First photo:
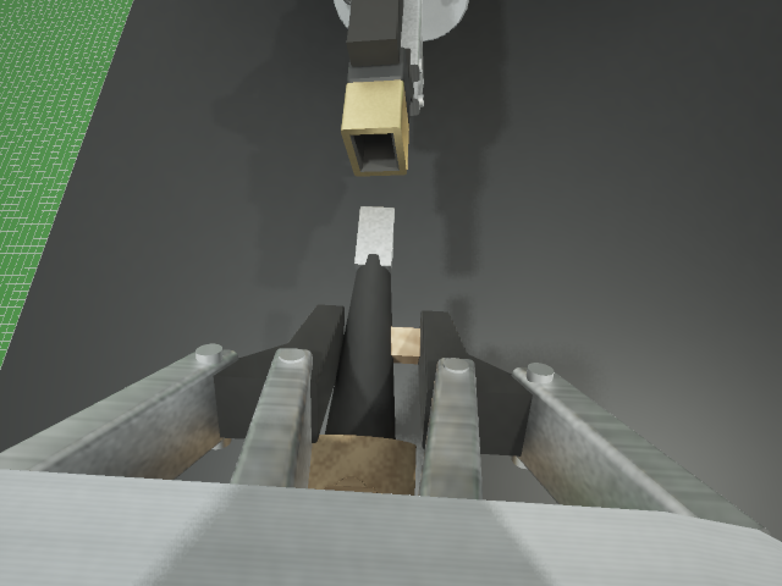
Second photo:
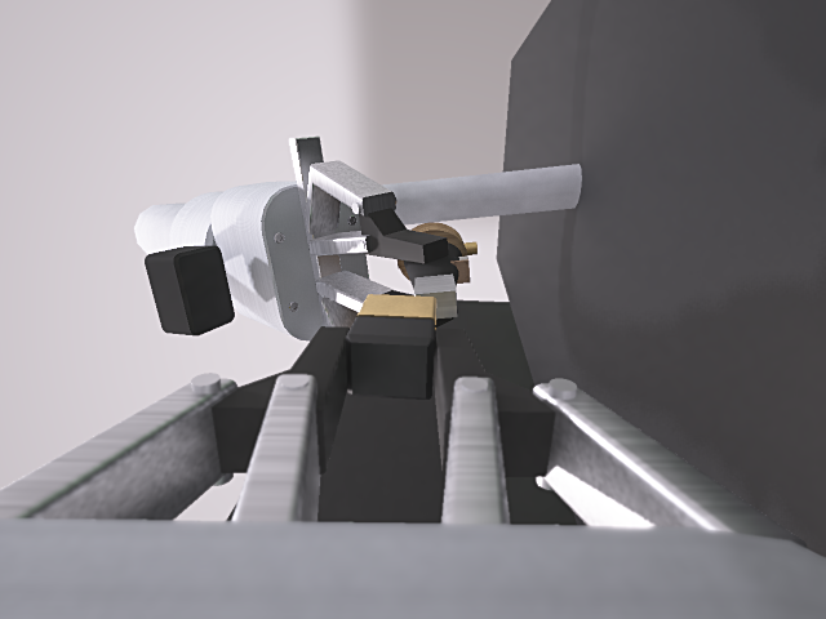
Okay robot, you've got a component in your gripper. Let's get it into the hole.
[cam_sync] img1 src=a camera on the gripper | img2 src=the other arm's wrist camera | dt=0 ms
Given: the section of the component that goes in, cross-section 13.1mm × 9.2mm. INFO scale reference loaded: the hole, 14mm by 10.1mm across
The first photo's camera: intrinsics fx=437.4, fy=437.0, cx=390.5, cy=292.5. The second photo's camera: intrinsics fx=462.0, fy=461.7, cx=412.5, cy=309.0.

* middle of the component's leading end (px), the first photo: (378, 219)
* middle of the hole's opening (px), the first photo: (375, 153)
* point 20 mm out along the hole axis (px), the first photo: (370, 216)
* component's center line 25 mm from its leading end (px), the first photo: (371, 300)
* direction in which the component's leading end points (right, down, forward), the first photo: [0.06, -0.91, 0.41]
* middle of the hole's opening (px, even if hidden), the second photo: (401, 321)
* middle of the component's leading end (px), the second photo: (436, 305)
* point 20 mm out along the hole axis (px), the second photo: (406, 299)
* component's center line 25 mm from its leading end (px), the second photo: (434, 282)
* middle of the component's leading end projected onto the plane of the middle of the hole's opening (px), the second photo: (435, 323)
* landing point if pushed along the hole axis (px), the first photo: (381, 175)

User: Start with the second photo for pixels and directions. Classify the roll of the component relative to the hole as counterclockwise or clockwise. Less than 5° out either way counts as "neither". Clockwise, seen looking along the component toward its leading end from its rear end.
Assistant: clockwise

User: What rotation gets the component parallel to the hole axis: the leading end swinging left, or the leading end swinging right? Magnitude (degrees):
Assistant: 3° left

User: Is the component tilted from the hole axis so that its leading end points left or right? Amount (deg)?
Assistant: 3° right
